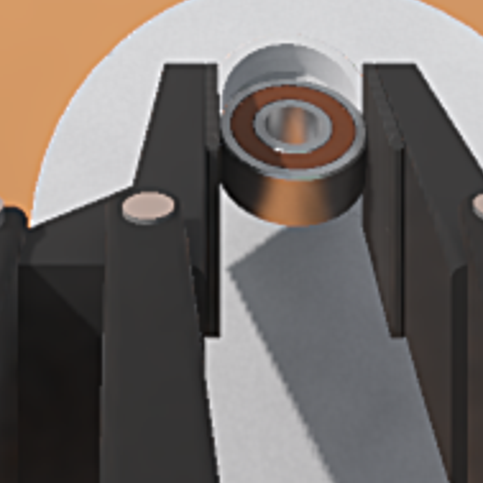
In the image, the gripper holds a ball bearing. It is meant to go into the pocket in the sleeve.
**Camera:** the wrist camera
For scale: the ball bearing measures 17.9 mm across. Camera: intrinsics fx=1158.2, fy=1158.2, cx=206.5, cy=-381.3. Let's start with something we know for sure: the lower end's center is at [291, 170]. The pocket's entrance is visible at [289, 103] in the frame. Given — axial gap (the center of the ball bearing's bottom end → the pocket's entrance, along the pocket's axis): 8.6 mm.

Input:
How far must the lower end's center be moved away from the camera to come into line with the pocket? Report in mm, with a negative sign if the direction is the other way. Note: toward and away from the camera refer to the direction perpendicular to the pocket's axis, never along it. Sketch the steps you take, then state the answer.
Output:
Lower end at [291, 170], pocket at [289, 103]
Gap along the axis ≈ 8.6 mm
Pushed straight in, it lands at [288, 208]
Its miss has a component of 104.6 px toward the camera
Scale that way ≈ 7.2 px/mm
Offset = 104.6 / 7.2 = 14.5 mm
Answer: 14.5
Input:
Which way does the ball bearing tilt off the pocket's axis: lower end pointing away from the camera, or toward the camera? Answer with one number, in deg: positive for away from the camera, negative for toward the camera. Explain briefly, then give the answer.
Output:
Lower end at [291, 170]
10 mm back along its center line: [293, 99]
If it were straight, that would be at [294, 123]
The difference has a component of 26.4 px away from the camera
At about 7.73 px/mm, that's 26.4 / 7.73 = 3.4 mm
Its tail end leans asin(3.4 / 10) = 20° that way, so its lower end points toward the camera
Answer: -20
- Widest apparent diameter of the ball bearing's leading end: 147 px
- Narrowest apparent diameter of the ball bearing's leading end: 103 px
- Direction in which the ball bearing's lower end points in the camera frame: [-0.01, 0.97, 0.25]
